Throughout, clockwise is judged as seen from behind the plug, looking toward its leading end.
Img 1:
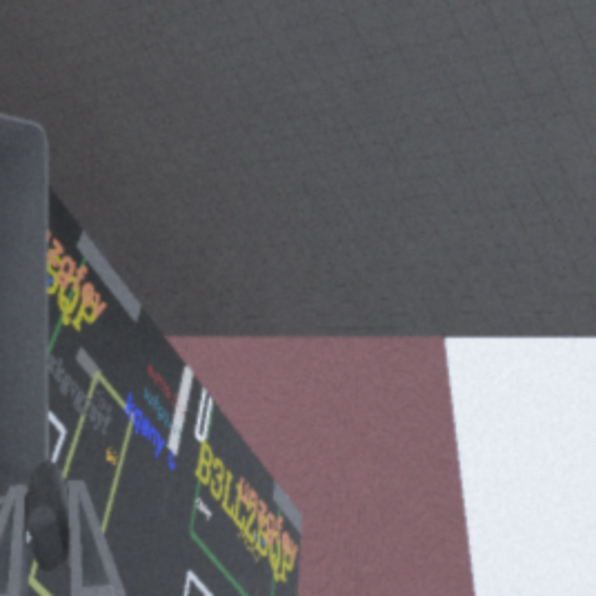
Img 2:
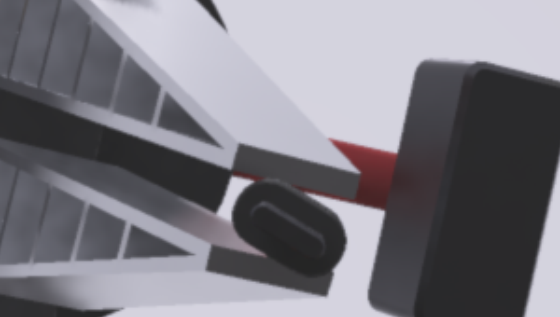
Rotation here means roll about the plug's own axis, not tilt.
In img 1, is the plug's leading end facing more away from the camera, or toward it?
Away
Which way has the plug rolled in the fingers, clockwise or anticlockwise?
Anticlockwise
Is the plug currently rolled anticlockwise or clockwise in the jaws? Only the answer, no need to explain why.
Anticlockwise
